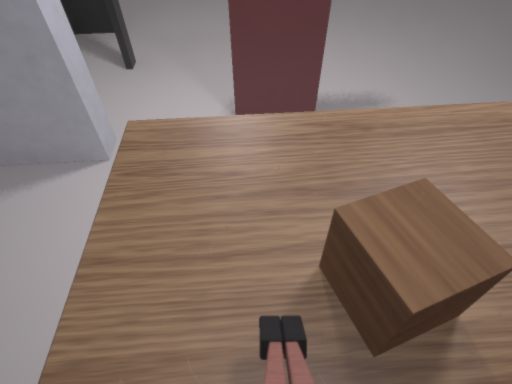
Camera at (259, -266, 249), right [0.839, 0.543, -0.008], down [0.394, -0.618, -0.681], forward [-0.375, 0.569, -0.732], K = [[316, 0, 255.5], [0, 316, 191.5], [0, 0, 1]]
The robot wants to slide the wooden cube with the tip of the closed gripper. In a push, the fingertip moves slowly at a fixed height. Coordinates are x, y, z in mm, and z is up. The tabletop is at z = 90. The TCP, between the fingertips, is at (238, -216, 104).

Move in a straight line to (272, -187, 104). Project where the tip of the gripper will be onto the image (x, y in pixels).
(376, 312)

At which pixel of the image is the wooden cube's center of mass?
(400, 265)

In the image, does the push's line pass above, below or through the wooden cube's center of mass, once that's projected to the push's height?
Below it

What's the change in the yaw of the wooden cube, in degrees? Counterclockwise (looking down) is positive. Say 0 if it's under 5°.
18

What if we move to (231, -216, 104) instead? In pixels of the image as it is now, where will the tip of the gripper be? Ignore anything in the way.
(266, 316)
